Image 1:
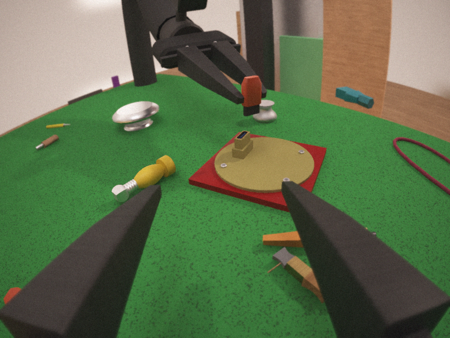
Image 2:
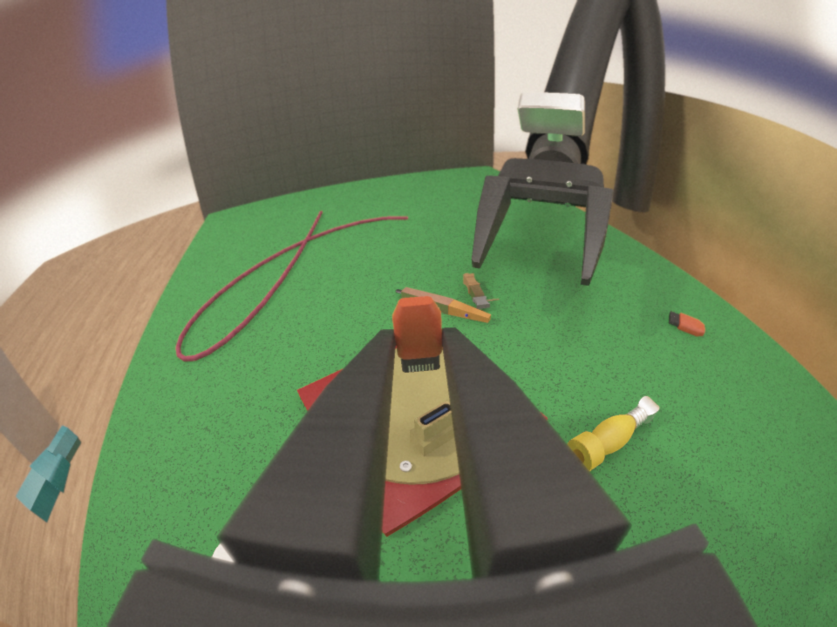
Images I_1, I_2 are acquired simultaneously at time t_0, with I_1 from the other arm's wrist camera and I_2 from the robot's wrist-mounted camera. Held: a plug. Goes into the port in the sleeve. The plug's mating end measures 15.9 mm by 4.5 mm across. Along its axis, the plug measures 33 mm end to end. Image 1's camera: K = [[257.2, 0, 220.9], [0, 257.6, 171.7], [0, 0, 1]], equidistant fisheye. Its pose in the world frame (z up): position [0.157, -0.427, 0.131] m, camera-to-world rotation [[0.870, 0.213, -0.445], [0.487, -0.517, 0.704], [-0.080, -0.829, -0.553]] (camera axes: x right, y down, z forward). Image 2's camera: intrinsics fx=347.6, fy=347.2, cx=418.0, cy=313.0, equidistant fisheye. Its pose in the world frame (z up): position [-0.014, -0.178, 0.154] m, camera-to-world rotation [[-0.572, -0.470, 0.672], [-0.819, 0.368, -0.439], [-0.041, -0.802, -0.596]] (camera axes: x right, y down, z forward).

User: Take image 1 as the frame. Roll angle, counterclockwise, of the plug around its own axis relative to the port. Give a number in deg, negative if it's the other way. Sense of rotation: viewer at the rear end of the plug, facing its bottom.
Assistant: -31
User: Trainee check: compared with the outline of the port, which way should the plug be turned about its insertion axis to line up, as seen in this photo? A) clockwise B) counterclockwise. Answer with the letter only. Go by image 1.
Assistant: B
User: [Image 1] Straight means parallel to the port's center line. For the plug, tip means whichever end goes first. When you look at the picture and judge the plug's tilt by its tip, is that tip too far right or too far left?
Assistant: The tip is too far left.
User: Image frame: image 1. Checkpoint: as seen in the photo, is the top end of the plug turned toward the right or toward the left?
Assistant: right
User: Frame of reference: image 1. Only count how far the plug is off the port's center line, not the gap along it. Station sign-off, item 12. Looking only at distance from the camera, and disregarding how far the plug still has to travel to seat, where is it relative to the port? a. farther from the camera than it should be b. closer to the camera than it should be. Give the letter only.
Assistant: b
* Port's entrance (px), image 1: [242, 134]
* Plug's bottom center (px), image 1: [251, 114]
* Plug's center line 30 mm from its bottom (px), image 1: [251, 80]
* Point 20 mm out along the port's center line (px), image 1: [241, 114]
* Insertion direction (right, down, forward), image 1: [0.08, 0.83, 0.55]
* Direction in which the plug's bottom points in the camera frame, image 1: [0.05, 0.82, 0.57]
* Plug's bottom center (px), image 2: [421, 368]
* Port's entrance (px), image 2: [436, 414]
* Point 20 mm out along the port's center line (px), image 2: [435, 384]
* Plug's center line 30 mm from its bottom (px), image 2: [416, 308]
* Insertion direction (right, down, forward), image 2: [0.04, 0.80, 0.60]
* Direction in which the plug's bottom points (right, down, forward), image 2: [0.06, 0.82, 0.57]
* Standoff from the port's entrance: 21.9 mm
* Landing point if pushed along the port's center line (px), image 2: [422, 400]
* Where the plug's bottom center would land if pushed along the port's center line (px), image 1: [252, 136]
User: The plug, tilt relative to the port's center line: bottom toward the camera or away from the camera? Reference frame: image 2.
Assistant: Toward
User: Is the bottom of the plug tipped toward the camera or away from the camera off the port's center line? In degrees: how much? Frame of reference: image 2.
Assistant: Toward, 2°
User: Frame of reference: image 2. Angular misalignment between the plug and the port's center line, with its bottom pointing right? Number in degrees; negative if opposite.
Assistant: 1
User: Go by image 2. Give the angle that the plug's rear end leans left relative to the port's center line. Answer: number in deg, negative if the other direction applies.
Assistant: 1
